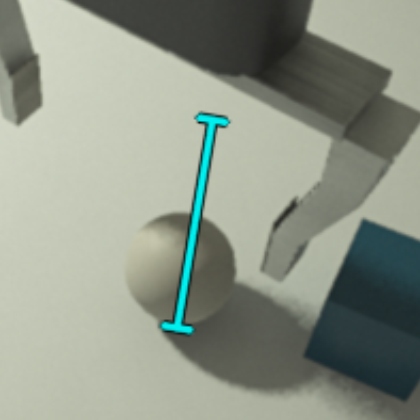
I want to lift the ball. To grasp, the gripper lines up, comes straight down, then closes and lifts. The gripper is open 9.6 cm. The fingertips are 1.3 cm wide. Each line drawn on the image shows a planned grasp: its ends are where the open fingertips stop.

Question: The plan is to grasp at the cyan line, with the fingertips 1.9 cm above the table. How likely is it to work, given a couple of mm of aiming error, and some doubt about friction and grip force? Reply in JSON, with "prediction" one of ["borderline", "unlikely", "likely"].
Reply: {"prediction": "likely"}
